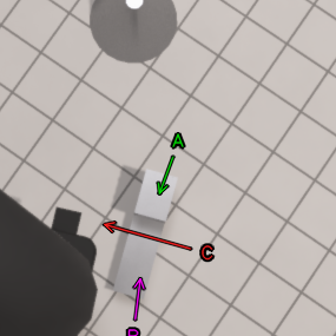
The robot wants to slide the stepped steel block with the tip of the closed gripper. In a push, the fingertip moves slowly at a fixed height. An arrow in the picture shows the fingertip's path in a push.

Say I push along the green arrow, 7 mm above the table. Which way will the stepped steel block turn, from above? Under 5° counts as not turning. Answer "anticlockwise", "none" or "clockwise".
none

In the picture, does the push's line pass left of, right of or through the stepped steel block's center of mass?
Through it

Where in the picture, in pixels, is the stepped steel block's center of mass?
(148, 220)
